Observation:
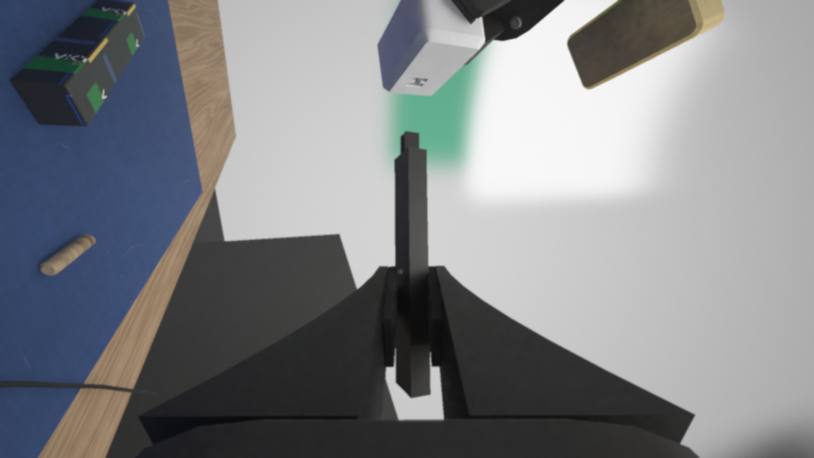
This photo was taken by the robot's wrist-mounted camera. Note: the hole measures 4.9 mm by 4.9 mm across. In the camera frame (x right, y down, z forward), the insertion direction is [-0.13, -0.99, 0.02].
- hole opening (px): [417, 82]
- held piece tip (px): [409, 134]
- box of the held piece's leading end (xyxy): [400, 130, 418, 138]
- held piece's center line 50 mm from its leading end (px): [411, 293]
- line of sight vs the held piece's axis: 67 degrees
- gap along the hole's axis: 16.4 mm
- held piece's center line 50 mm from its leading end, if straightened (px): [430, 289]
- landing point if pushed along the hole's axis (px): [402, 84]
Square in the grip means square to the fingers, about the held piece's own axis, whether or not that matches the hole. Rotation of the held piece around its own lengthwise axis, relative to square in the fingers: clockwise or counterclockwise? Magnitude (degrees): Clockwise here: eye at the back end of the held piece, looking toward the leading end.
Unclear from this view: probably between 41 degrees clockwise and 8 degrees clockwise. I'd look again from closer, or from another side.
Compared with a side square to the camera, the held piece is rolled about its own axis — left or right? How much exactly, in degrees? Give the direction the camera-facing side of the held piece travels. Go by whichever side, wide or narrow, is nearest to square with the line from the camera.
Hard to tell from this view: somewhere between 4 degrees left and 28 degrees right. A closer look or another angle would help.
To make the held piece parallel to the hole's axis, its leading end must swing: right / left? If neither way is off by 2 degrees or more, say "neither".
left
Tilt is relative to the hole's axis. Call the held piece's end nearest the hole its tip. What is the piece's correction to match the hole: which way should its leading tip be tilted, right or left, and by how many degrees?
Left, 7 degrees
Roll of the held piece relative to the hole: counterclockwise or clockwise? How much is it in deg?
Unclear from this view: somewhere between 19 degrees clockwise and 13 degrees counterclockwise. A closer look or another angle would help.
